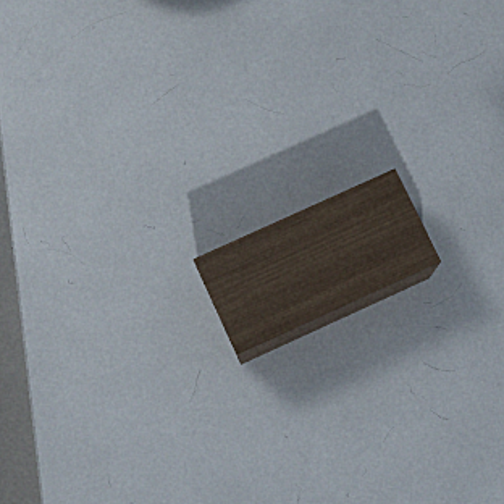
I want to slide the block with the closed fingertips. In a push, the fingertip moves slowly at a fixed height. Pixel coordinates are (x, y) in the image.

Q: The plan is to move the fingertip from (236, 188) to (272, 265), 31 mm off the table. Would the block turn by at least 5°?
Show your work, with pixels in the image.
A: In the image, it goes mostly down.
The center of mass is at (315, 269).
The push's line passes left of the center of mass.
Pushing down, left of the center of mass, turns it counterclockwise.
Answer: Yes
